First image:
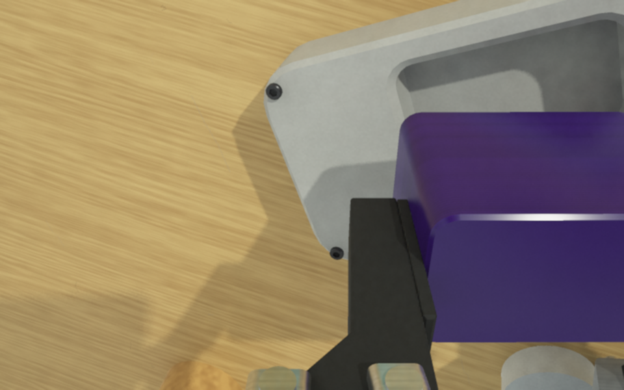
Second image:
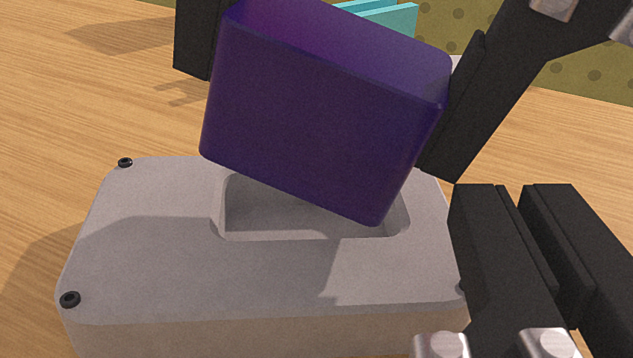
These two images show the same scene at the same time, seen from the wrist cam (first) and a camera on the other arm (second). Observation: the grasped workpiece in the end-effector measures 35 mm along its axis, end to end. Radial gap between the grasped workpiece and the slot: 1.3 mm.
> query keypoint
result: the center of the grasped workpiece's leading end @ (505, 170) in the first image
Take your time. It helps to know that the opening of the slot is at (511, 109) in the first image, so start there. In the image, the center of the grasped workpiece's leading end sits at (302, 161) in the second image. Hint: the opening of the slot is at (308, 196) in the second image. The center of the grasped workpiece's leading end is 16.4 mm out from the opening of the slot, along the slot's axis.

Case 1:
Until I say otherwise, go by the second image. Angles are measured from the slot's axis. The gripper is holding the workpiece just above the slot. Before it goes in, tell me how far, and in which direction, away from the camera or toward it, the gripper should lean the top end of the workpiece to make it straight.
5 degrees, away from the camera
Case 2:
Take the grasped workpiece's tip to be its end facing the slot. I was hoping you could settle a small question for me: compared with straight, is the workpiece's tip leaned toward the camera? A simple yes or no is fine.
No
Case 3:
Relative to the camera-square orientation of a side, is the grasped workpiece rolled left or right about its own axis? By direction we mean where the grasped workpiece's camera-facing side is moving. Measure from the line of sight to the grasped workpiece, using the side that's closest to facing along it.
Left
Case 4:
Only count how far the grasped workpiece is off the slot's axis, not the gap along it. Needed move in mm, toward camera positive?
-6.3 mm
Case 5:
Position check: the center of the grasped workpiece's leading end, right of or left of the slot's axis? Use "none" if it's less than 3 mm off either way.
none
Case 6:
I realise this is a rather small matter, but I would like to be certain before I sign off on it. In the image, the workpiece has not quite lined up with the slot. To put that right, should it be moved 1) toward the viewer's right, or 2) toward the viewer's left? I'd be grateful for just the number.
1
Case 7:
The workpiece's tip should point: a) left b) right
b
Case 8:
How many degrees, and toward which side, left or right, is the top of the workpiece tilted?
14 degrees, right
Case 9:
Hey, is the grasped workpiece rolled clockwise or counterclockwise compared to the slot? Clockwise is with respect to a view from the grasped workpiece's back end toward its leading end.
Clockwise
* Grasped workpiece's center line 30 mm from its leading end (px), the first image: (557, 266)
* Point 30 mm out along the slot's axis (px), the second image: (312, 101)
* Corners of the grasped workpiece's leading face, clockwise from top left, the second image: (239, 102), (393, 166), (377, 231), (195, 155)
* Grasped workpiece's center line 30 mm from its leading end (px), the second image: (339, 57)
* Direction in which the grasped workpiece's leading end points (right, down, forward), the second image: [-0.29, 0.72, 0.63]
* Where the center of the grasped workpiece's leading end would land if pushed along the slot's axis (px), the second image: (300, 210)
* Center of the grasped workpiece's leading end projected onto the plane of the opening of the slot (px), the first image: (503, 135)
